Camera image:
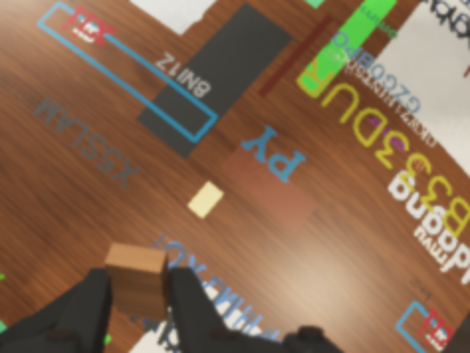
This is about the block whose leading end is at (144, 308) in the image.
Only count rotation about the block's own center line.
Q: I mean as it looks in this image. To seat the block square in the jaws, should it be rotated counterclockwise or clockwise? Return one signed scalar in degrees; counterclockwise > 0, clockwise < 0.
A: +16.2

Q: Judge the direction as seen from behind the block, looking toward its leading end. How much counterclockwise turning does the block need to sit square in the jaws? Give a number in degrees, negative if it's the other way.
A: +16.2
